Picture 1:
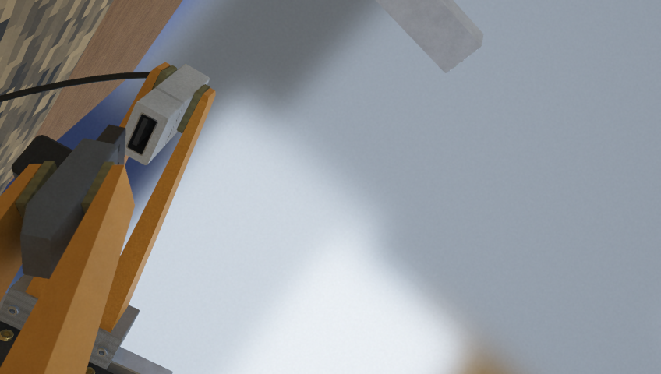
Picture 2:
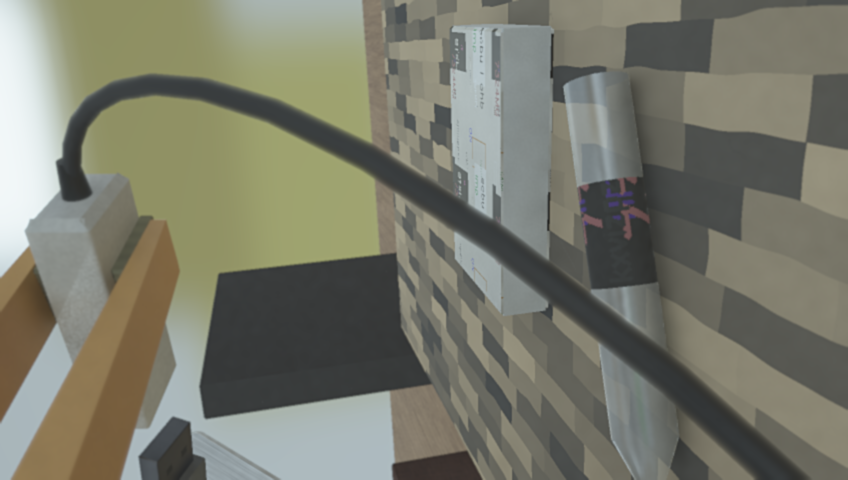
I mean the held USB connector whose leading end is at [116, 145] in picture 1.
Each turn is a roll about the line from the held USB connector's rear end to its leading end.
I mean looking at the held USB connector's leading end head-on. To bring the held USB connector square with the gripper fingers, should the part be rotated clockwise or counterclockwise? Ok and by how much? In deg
Clockwise, 13 degrees
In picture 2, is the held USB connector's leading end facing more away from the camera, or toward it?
Toward
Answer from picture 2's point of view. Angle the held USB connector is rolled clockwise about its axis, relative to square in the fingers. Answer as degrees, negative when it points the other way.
-13
